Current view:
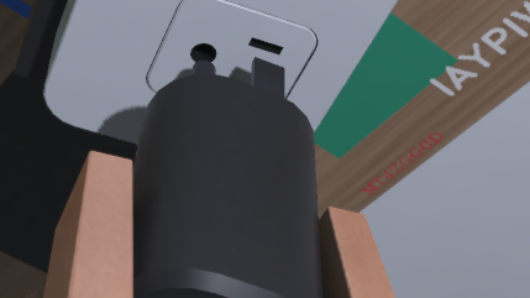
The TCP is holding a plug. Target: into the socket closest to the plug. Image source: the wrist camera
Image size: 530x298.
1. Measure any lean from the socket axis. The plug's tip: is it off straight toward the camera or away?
Away, by 2°.
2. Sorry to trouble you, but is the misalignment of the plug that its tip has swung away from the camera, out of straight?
Yes
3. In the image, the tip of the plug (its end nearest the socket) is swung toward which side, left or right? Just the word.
right
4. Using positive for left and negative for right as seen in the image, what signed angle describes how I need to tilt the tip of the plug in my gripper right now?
5°
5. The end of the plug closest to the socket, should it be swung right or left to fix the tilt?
It should be swung left.
